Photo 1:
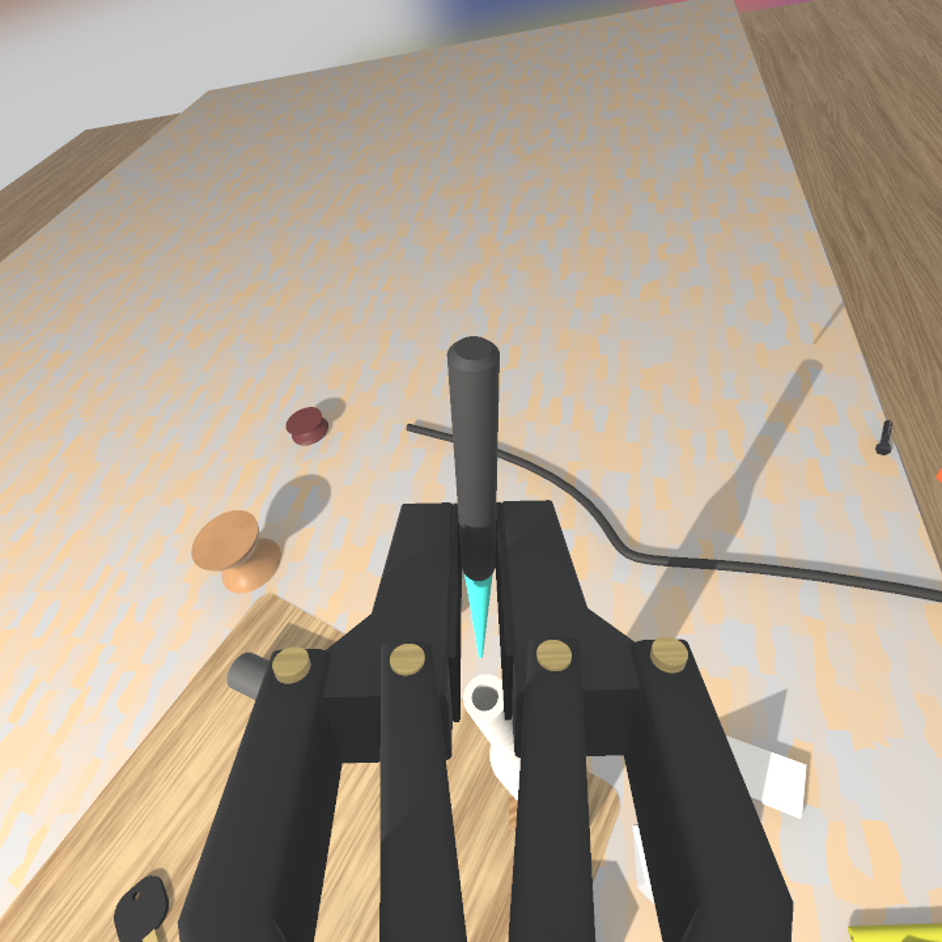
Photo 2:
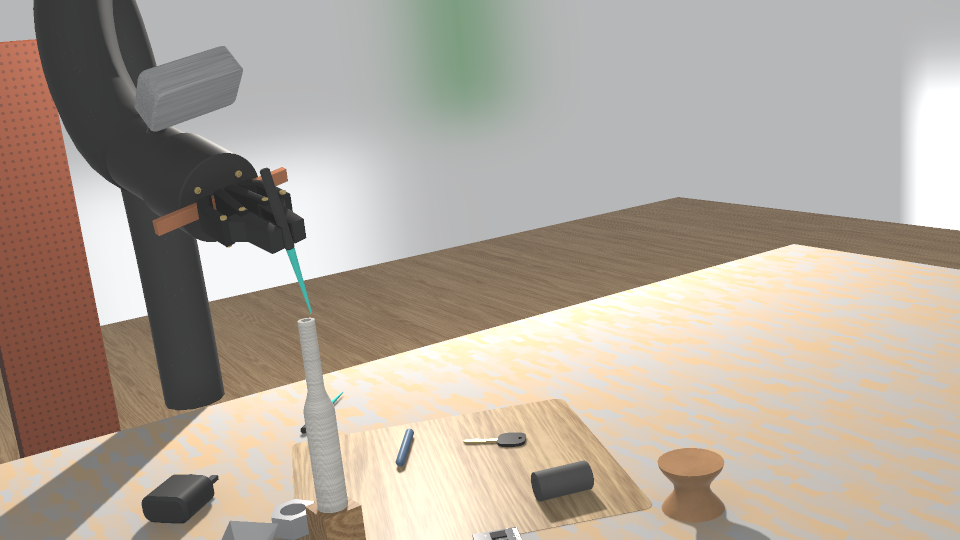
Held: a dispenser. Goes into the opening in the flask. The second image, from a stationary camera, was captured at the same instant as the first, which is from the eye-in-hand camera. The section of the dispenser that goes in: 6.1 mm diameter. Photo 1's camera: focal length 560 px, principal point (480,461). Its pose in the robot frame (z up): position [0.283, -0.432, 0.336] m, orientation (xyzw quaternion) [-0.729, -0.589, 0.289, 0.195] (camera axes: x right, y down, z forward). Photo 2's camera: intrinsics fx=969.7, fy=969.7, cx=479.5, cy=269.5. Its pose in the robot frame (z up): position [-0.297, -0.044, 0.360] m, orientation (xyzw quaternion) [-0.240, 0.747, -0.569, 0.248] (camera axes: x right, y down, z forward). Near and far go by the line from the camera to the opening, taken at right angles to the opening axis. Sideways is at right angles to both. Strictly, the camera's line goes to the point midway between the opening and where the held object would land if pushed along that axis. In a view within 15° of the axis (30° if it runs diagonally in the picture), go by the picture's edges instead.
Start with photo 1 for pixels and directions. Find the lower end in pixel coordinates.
(480,655)

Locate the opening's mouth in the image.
(485,696)

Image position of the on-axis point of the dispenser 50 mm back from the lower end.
(478,565)

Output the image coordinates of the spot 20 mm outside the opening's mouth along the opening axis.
(469,671)

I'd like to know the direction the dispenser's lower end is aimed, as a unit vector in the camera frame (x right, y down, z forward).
[0.01, 0.64, 0.77]

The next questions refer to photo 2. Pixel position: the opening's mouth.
(306,320)

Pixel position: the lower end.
(311,313)

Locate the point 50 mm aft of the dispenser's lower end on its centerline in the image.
(289,247)

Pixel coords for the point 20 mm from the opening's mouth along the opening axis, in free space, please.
(302,292)

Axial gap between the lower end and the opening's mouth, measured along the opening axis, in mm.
6.5 mm

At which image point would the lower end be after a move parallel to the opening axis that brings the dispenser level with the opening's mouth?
(312,322)

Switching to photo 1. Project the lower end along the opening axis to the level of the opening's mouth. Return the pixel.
(485,664)

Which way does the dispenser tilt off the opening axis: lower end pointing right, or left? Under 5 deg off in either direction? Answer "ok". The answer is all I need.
left

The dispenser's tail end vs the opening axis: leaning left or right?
right

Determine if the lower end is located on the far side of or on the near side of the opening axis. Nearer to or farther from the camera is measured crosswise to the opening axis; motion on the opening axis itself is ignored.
far side

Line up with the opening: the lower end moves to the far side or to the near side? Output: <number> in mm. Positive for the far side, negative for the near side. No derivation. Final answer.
-7.7

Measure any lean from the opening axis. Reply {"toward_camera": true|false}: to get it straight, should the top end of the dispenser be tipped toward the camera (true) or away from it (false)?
{"toward_camera": false}
